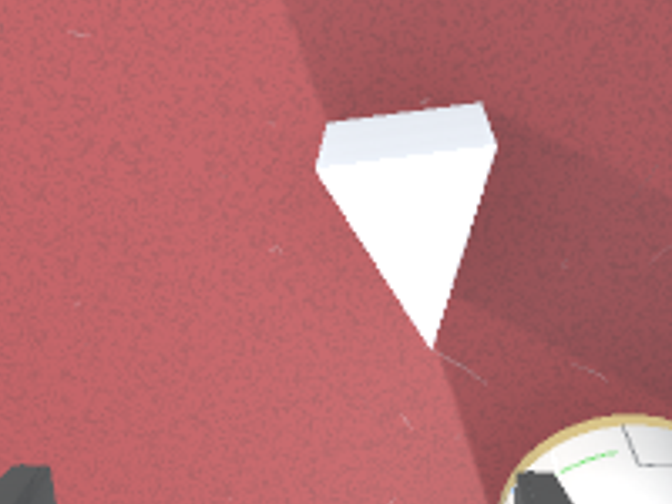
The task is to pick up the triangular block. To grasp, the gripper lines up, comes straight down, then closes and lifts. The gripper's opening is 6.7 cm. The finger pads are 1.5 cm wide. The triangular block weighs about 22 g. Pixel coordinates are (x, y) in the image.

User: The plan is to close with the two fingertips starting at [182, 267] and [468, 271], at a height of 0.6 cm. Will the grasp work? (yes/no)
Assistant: yes
